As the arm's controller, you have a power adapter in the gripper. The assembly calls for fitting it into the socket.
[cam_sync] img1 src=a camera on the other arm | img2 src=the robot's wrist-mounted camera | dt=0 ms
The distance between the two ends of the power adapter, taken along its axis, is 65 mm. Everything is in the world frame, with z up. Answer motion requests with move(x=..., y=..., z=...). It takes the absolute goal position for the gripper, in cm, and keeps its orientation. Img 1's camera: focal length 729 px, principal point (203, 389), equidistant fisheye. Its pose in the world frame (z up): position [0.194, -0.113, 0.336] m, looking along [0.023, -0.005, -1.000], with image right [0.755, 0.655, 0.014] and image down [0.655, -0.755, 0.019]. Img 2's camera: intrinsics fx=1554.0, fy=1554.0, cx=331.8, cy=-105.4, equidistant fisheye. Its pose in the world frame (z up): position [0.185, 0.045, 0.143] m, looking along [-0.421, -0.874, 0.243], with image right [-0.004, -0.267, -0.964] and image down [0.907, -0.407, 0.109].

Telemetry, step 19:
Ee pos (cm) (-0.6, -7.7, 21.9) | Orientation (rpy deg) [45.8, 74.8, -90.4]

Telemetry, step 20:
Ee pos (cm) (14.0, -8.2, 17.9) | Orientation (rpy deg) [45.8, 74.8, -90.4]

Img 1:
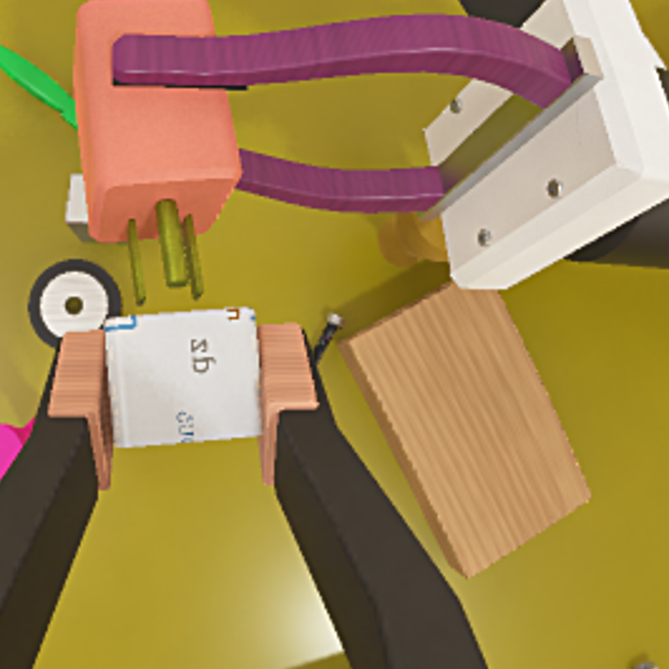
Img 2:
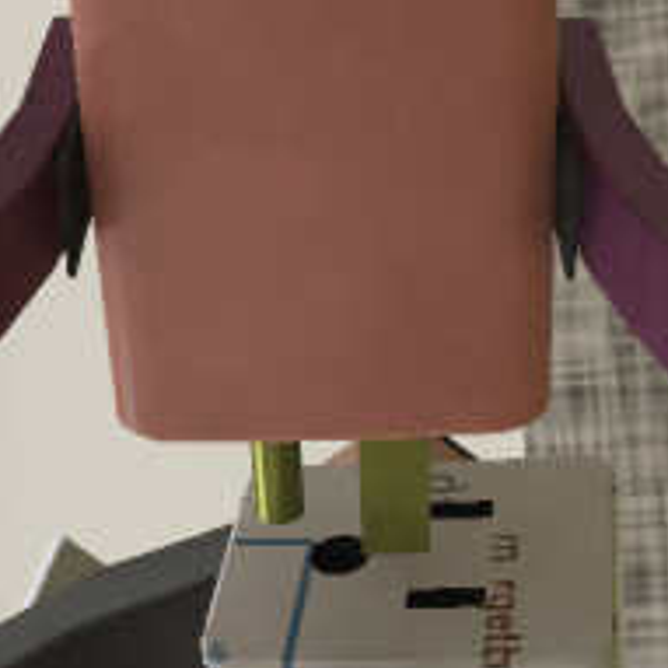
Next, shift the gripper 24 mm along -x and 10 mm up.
move(x=11.6, y=-8.2, z=18.9)
